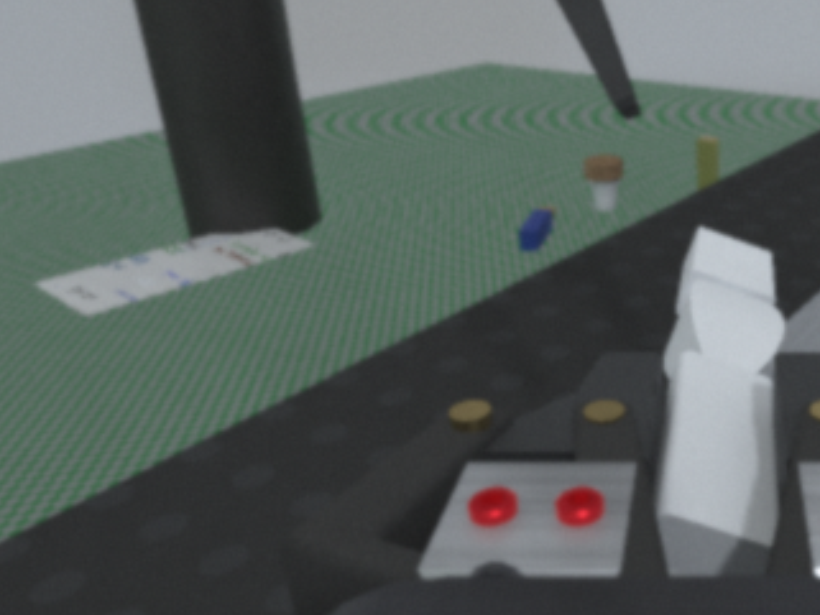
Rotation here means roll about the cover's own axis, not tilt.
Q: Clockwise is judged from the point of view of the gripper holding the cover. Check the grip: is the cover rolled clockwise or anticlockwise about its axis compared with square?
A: clockwise
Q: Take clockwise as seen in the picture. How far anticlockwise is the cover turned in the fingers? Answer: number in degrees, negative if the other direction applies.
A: -21
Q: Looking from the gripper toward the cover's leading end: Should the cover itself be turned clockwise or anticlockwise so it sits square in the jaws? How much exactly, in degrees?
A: anticlockwise, 21°
